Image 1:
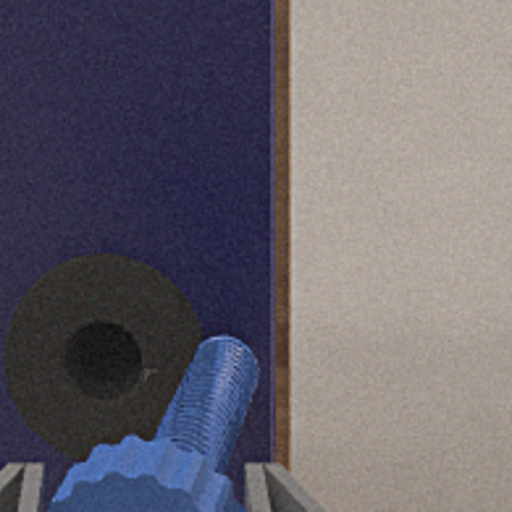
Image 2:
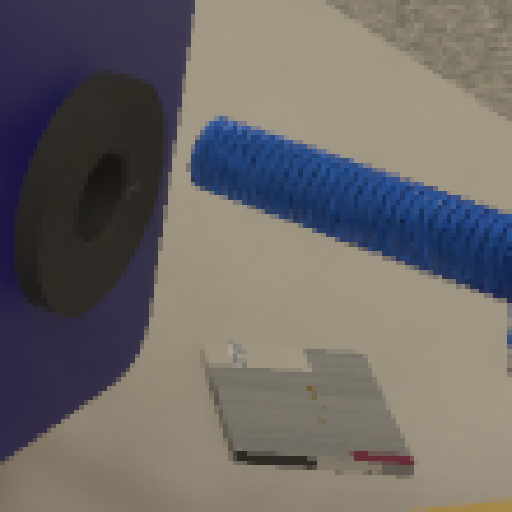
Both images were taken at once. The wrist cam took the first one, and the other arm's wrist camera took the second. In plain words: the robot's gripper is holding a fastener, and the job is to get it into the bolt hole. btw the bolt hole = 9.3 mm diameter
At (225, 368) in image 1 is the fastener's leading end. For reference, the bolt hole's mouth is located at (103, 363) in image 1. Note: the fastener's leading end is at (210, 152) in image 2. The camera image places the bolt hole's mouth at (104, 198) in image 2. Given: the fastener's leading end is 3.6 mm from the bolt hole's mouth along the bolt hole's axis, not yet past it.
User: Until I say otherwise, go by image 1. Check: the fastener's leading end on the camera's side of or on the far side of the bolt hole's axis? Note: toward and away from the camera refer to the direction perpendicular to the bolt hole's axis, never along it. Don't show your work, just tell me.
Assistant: camera's side
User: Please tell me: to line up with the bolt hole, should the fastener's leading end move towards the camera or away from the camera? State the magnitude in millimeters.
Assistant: away, 5 mm
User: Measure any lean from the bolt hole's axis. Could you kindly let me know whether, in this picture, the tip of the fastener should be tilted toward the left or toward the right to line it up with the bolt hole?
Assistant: The tip should be tilted toward the left.
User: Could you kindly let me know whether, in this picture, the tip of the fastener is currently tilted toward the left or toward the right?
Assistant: The tip is tilted toward the right.
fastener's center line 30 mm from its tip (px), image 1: (170, 499)
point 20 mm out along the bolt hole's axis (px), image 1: (76, 445)
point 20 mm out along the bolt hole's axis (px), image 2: (294, 261)
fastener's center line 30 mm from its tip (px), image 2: (484, 249)
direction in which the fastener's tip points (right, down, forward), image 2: [-0.70, -0.31, 0.64]
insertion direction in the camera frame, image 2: [-0.78, -0.29, 0.56]
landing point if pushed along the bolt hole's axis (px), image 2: (179, 142)
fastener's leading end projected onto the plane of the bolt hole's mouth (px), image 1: (227, 354)
